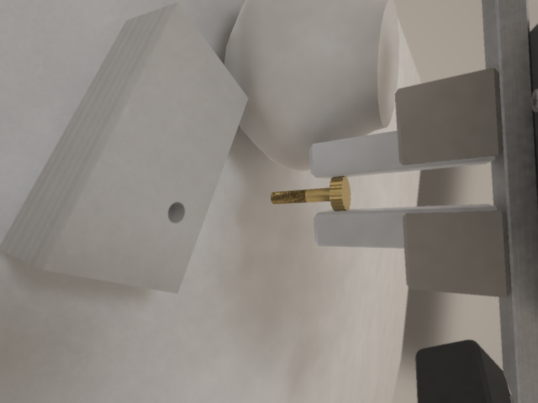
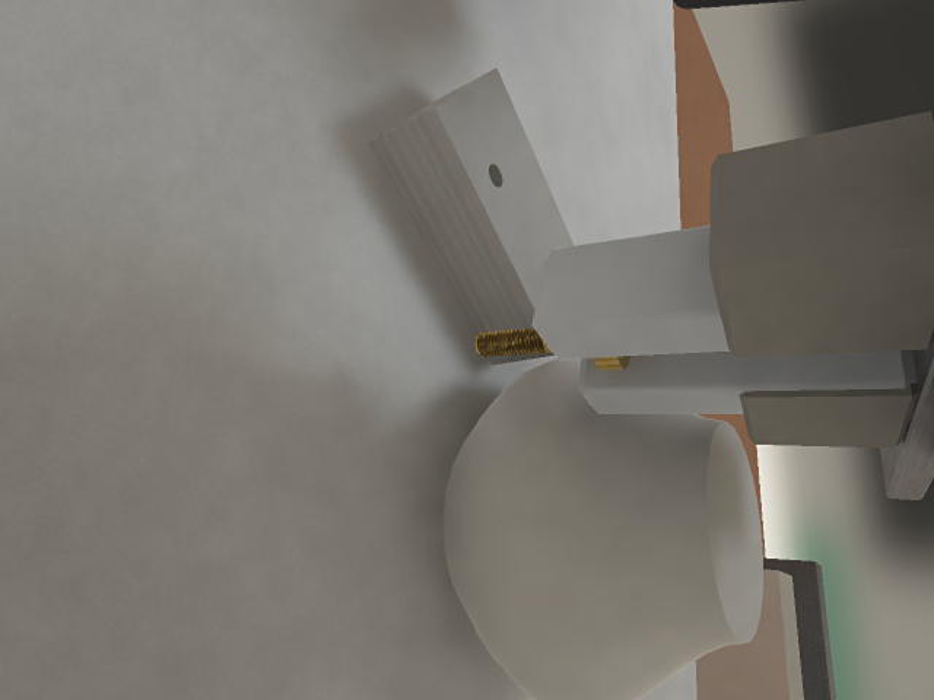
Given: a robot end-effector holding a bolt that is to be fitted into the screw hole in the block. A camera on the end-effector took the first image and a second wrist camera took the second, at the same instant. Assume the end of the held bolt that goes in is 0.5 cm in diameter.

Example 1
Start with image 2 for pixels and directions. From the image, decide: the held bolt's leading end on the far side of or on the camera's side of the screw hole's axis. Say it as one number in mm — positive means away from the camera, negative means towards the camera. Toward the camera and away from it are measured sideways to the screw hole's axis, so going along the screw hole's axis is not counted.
-30
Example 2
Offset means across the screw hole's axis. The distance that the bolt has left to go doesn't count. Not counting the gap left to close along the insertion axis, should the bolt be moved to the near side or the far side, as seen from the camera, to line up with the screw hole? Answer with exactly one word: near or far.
far
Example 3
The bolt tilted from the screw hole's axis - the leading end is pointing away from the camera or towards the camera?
towards
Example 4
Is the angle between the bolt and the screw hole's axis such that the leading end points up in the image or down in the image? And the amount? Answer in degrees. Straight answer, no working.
up, 7 degrees
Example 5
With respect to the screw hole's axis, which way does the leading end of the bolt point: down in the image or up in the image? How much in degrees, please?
up, 7 degrees
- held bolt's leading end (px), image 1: x=273, y=198
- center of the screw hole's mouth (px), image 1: x=176, y=212
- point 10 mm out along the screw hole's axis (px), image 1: x=205, y=217
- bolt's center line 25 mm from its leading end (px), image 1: x=337, y=193
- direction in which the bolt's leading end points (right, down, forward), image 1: [-0.87, 0.05, 0.49]
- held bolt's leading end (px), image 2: x=480, y=344
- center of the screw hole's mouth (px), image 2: x=495, y=175
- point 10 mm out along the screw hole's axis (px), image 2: x=532, y=160
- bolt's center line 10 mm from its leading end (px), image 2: x=527, y=341
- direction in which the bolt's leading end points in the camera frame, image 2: [-0.87, 0.05, 0.49]
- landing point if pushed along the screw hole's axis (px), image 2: x=468, y=347
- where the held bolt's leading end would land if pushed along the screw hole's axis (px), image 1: x=266, y=197
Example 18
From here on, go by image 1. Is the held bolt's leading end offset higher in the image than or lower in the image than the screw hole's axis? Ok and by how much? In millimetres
higher, 8 mm
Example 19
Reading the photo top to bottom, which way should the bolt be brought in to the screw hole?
Toward the bottom
